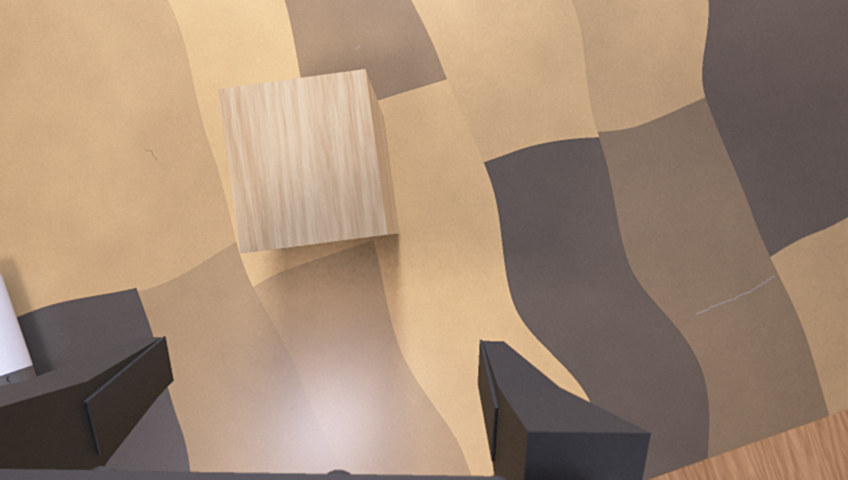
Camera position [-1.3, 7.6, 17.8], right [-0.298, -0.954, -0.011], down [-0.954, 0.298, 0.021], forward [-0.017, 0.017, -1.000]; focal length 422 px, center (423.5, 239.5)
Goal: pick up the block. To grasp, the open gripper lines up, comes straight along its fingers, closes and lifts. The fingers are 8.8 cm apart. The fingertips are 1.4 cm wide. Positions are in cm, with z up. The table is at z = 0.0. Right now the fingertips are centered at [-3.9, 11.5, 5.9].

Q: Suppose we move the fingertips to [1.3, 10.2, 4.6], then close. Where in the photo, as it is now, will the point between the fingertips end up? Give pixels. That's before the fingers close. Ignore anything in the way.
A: [323, 178]

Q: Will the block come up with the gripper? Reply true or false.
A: true
